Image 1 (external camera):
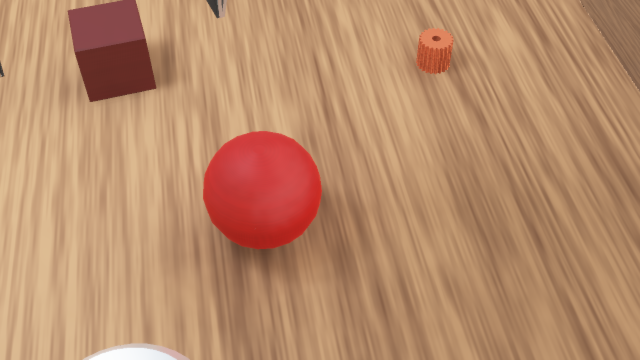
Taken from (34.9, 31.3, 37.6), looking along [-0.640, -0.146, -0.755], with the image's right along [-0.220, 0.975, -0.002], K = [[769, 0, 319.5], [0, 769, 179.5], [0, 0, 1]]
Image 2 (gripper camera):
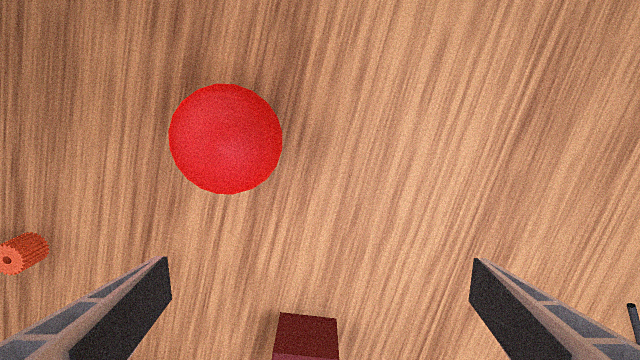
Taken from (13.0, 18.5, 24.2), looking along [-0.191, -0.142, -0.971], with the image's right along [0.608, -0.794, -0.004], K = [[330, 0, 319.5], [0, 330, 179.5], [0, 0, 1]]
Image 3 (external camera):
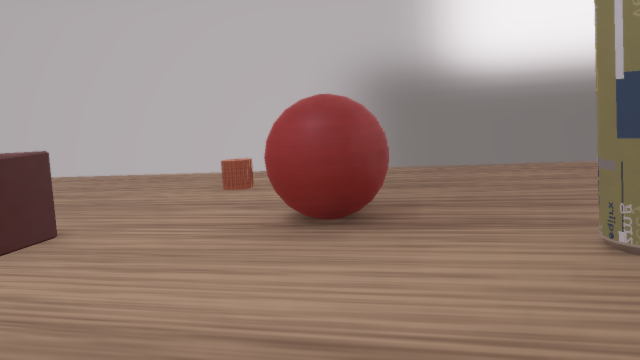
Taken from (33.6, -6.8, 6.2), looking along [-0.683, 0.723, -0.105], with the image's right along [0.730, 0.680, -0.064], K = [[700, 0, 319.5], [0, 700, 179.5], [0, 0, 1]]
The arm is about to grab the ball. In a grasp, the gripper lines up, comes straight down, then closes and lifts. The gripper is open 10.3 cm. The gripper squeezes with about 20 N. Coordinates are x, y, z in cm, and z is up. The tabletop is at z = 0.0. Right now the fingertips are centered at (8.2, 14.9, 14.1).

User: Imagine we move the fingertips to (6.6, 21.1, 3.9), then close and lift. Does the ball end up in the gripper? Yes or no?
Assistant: Yes
